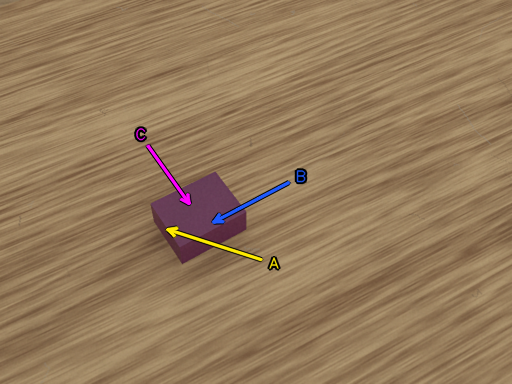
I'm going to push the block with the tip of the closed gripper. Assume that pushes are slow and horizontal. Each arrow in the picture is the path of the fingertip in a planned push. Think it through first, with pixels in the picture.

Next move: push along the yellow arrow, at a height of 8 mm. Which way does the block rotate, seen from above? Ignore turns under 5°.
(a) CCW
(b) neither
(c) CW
Center of mass: [199, 216]
Path: [260, 259] to [167, 229]
Looking along the push, its line passes 11 mm left of the center of mass.
Pushing on the left turns it clockwise.
Answer: c
